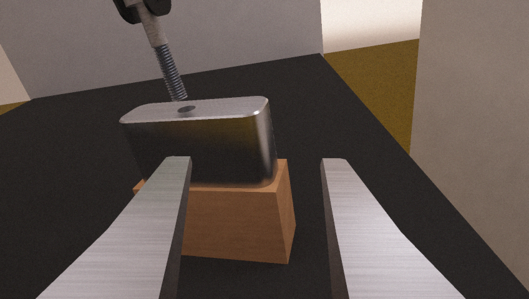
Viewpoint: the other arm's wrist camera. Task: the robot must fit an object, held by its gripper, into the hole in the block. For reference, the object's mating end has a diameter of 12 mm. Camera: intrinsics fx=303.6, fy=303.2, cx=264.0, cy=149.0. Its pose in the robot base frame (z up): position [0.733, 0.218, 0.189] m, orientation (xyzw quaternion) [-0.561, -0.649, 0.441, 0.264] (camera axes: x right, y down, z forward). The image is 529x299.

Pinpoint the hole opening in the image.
[186, 109]
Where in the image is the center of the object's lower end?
[180, 98]
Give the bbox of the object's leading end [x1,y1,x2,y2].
[172, 95, 187, 101]
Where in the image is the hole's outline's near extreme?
[187, 111]
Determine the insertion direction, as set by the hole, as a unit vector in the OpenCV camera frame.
[0.15, 0.87, 0.47]
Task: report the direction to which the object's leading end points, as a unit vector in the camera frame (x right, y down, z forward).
[0.24, 0.87, 0.42]
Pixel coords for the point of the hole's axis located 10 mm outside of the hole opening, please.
[182, 95]
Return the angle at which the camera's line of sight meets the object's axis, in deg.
78 degrees
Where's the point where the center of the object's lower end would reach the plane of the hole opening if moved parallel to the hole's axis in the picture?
[182, 107]
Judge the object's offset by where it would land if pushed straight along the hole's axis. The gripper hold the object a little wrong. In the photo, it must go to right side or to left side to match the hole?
Right side
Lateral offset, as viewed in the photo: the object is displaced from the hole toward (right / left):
Left
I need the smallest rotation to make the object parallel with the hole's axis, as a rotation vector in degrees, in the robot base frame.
[-5, 1, 0]
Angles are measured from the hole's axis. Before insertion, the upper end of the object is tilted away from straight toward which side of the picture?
Left
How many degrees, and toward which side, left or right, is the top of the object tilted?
4 degrees, left
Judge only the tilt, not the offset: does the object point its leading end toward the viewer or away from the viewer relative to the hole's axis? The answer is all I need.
Toward
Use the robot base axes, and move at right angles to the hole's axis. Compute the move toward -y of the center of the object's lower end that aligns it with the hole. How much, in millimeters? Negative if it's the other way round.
-5.1
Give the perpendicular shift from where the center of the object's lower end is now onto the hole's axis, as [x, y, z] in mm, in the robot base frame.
[3.9, 5.1, 0.0]
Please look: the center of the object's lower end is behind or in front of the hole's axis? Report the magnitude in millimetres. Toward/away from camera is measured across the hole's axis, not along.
Can't tell exactly from this view: probably between 2.0 mm behind and 13.0 mm behind. I'd look again from closer, or from another side.
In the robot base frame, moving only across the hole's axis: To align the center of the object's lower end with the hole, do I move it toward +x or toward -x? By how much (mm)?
+x, 3.9 mm
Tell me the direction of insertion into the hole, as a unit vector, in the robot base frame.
[0.00, 0.00, -1.00]
